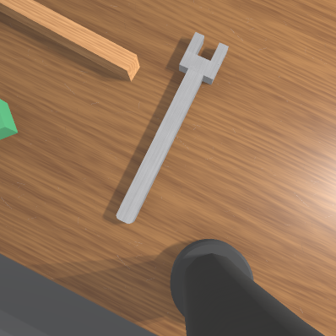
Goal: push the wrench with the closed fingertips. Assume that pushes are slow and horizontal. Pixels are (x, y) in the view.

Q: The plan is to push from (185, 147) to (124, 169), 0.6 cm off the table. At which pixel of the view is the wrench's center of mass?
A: (173, 120)

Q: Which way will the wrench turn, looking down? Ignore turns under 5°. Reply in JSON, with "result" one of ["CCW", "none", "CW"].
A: {"result": "CW"}
